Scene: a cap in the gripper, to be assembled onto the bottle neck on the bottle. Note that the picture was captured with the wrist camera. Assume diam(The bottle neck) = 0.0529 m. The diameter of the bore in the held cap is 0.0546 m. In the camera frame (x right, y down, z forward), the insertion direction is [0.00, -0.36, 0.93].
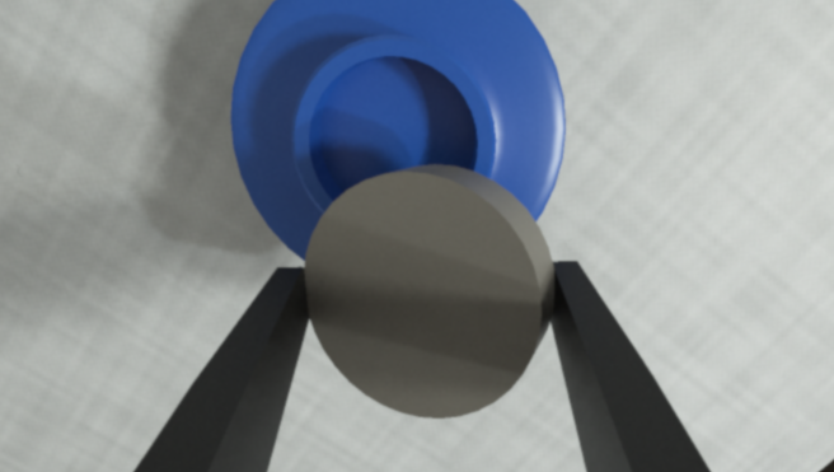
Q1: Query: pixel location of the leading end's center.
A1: [440, 282]

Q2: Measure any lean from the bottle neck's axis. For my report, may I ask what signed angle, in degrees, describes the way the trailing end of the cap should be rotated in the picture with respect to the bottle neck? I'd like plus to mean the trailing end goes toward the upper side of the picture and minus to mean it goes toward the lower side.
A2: -3°

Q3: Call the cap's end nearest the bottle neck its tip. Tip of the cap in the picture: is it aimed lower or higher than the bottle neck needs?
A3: lower

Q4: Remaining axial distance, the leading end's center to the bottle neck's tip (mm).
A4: Can't tell exactly when looking along the axis: about 5 to 22 mm. A side view would help.

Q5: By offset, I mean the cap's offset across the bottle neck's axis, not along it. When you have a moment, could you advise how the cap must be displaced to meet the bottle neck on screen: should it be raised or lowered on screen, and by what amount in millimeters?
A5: Raised, 32.5 mm

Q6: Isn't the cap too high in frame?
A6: No

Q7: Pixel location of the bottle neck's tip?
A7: [393, 147]

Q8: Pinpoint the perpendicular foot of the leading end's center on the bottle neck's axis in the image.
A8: [389, 153]

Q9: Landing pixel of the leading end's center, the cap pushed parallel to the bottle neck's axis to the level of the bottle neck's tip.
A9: [440, 267]

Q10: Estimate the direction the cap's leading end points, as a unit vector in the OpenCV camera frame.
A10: [0.36, -0.29, 0.89]

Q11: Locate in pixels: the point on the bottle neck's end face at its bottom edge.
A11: [396, 242]

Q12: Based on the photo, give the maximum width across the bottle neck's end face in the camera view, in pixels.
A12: 204 px

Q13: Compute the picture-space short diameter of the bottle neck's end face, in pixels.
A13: 196 px

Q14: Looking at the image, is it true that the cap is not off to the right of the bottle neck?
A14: No

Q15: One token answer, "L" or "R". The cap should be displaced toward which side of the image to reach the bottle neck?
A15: L
